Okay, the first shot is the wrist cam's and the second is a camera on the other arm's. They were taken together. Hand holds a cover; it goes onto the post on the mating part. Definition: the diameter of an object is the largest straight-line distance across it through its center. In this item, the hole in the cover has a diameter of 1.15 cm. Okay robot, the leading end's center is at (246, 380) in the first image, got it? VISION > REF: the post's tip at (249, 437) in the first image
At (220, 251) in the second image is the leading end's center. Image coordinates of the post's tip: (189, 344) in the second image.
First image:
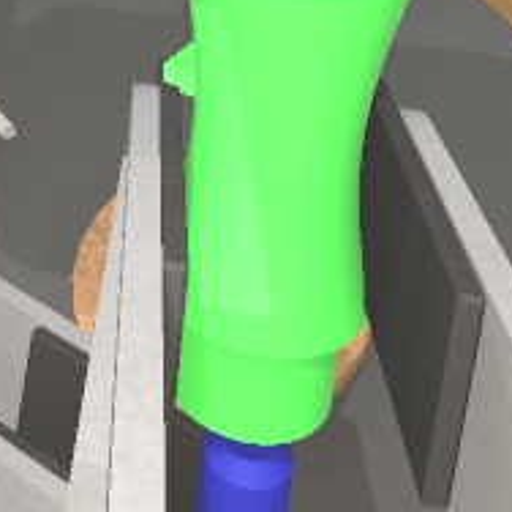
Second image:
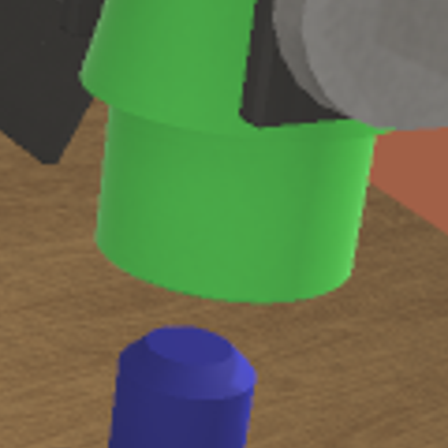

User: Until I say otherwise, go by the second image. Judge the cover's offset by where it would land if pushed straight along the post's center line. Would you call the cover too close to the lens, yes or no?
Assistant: Yes
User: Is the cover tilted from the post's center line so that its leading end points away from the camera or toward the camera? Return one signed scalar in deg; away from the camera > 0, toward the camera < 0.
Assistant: 0.0
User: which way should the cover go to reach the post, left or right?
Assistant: left
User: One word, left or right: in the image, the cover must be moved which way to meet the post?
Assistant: left
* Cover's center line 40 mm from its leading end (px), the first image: (284, 66)
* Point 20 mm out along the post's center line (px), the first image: (267, 293)
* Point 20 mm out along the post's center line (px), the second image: (221, 108)
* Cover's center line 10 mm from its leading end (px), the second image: (238, 129)
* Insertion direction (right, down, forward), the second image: [-0.03, 0.93, 0.37]
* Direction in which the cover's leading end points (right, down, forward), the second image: [-0.03, 0.93, 0.37]
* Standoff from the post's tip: 0.87 cm
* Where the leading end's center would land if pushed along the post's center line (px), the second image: (206, 350)
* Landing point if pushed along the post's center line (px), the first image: (238, 441)
